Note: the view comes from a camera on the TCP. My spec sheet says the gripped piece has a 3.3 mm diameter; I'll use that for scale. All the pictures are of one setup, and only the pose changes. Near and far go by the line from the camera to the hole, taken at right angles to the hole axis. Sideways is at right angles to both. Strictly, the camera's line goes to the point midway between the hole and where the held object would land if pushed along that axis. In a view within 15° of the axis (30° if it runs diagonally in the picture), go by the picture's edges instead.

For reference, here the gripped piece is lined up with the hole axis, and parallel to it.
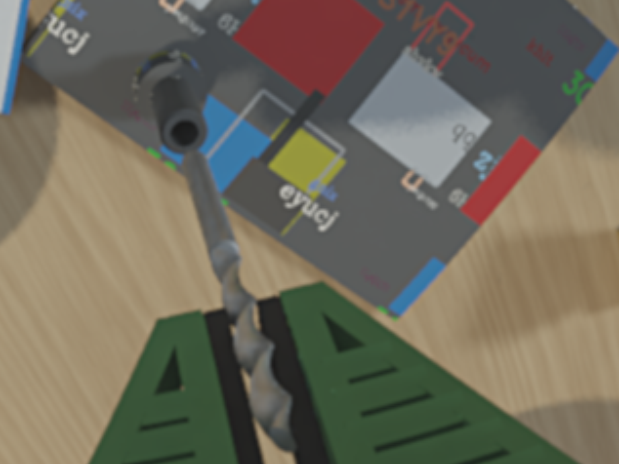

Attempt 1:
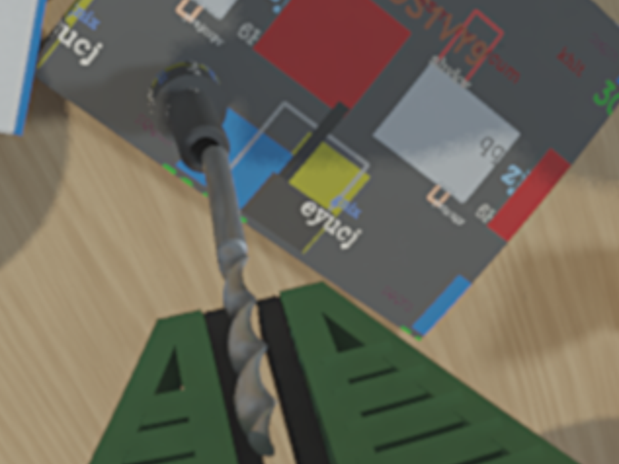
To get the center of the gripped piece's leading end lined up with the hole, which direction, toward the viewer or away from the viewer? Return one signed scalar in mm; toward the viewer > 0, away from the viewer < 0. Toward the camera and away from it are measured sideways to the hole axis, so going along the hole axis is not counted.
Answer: 0.5
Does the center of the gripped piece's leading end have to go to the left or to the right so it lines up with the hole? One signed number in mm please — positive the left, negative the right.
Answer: 0.9
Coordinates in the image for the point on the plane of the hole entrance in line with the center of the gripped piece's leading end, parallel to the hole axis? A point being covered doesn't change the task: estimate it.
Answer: [212, 151]

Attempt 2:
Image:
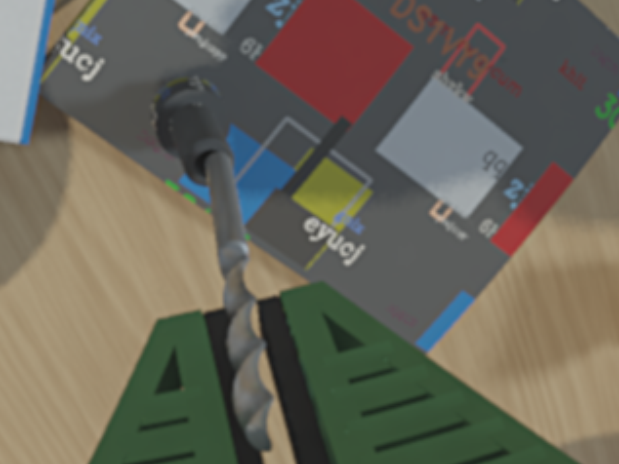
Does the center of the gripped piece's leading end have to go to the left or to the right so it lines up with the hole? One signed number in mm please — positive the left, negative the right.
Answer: 1.0
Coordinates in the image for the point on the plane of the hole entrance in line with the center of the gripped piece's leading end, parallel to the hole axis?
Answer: [217, 161]

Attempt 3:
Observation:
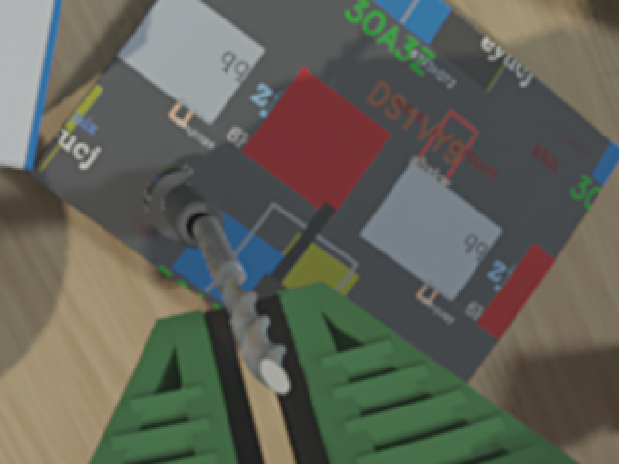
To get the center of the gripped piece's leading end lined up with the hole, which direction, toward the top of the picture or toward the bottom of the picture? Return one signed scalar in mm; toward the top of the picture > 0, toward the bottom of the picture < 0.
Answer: -1.0
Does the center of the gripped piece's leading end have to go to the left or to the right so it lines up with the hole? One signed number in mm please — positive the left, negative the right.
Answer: -0.2
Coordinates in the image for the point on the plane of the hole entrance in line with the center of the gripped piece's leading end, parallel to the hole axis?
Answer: [198, 218]

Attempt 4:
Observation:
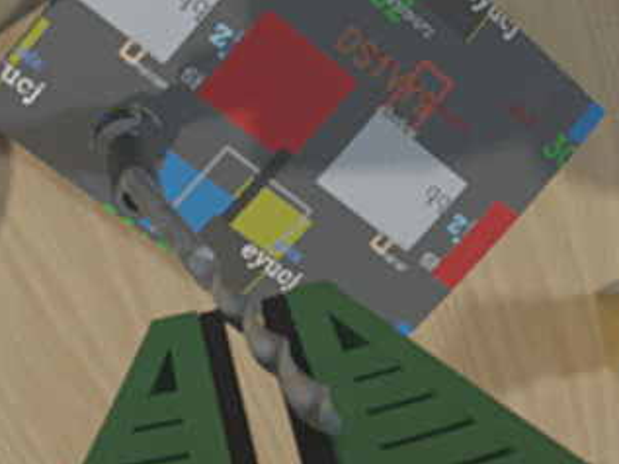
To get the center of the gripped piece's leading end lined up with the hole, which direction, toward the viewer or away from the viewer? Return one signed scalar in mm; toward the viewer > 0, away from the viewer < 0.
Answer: -3.6
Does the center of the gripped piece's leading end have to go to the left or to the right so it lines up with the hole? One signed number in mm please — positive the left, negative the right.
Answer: -0.1
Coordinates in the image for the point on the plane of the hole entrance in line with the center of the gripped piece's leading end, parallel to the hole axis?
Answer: [131, 173]

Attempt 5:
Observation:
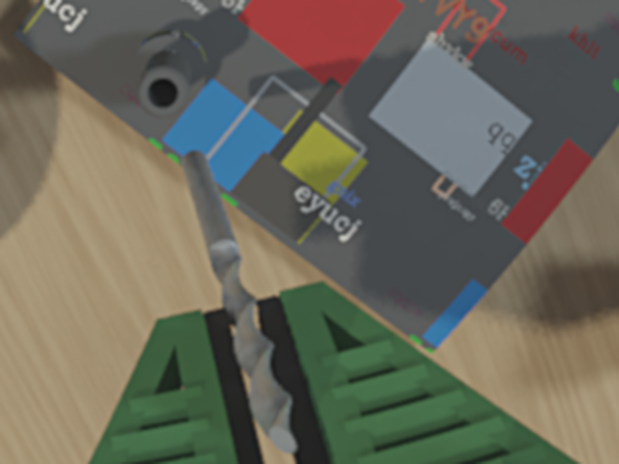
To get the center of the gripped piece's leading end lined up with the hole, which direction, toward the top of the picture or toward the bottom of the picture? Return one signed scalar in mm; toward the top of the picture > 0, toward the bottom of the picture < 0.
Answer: 8.5
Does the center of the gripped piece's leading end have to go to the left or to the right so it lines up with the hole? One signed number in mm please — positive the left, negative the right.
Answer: 4.1
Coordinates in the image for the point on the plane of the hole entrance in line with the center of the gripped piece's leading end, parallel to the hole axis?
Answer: [193, 160]

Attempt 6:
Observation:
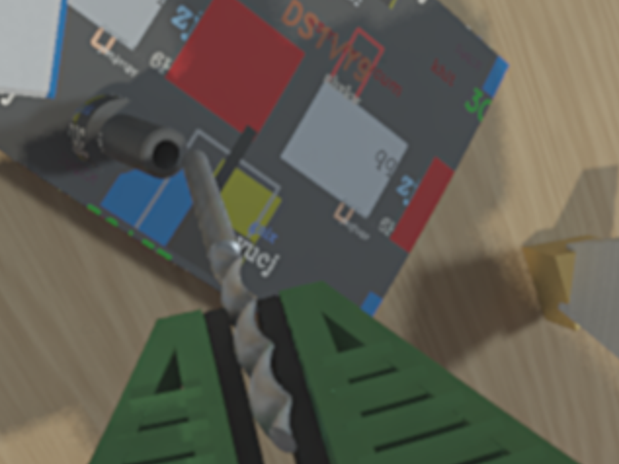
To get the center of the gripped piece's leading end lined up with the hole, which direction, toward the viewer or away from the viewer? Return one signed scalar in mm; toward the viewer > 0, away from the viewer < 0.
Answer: 3.1
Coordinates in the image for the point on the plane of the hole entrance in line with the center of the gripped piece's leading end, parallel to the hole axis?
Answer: [187, 158]

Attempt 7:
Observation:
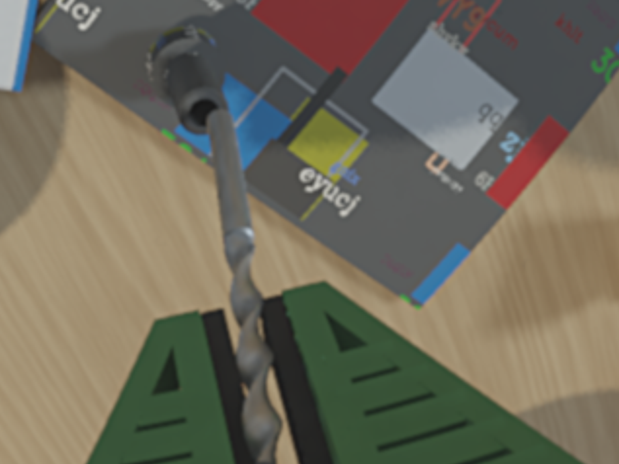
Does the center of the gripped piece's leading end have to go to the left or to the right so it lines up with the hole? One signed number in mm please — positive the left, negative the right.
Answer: 1.5
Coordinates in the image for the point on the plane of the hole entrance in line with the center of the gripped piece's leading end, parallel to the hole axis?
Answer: [215, 109]
